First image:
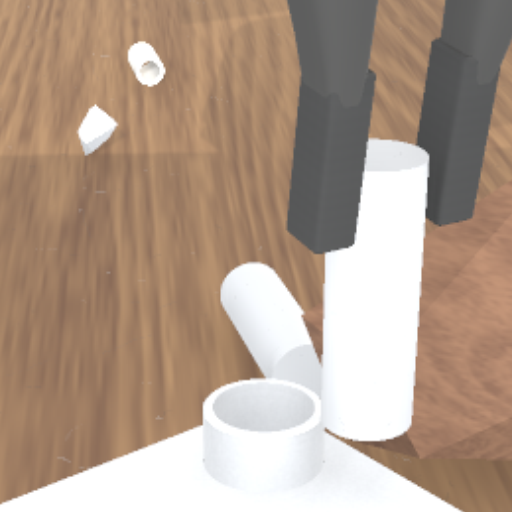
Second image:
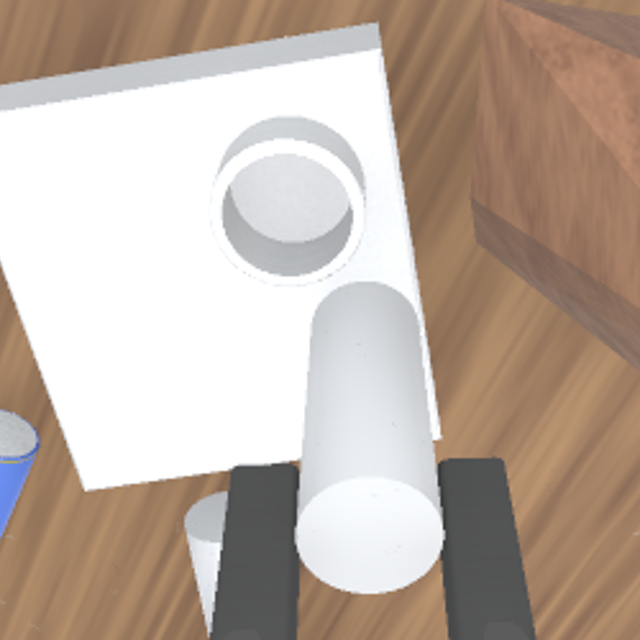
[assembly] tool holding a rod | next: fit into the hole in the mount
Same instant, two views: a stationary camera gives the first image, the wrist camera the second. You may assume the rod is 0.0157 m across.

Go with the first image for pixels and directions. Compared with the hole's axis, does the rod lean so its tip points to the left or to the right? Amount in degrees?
0°
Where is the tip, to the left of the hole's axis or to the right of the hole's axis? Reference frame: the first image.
right
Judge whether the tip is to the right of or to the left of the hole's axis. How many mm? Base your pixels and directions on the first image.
18 mm right
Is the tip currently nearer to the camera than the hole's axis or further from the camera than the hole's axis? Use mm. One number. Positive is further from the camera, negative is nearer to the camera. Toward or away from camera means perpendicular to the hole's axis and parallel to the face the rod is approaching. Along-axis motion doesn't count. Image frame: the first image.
-8
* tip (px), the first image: [366, 418]
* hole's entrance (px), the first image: [263, 406]
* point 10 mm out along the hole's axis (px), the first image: [264, 356]
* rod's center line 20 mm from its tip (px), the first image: [371, 312]
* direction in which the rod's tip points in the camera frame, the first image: [-0.02, 0.87, 0.49]
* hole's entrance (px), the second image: [287, 216]
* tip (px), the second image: [365, 330]
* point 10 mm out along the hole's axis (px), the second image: [283, 245]
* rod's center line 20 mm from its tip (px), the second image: [366, 403]
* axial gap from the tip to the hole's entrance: 3 mm
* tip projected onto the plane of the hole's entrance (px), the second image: [365, 321]
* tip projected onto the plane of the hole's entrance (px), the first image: [365, 431]
